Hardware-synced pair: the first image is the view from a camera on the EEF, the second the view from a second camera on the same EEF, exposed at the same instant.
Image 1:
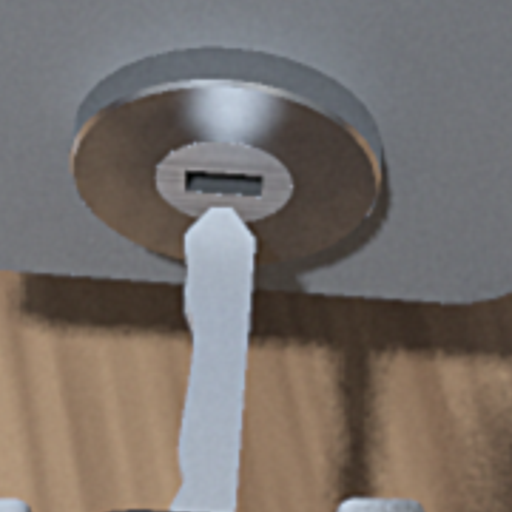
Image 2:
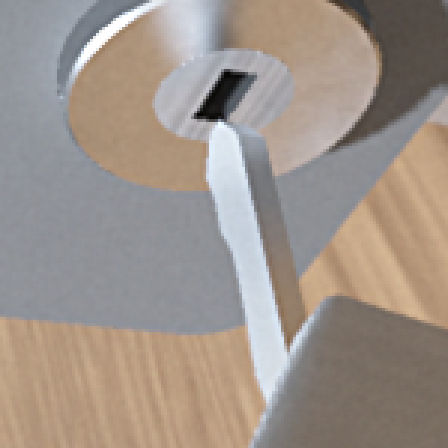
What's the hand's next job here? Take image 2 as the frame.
It's lined up and straight, so slide it straight in.
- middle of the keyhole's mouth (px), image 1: (223, 183)
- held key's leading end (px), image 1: (221, 216)
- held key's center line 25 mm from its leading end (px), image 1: (199, 474)
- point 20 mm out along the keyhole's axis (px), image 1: (206, 382)
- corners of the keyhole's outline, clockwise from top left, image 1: (185, 169), (263, 174), (261, 196), (185, 191)
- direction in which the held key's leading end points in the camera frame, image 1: [0.08, -0.90, 0.42]
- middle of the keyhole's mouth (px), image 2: (224, 96)
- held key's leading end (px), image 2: (228, 129)
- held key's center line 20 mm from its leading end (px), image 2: (273, 329)
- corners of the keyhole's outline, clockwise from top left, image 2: (223, 67), (259, 73), (225, 124), (190, 118)
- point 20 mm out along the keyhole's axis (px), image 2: (268, 291)
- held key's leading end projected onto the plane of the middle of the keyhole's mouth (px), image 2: (221, 95)
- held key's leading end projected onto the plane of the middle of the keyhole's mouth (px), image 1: (224, 180)
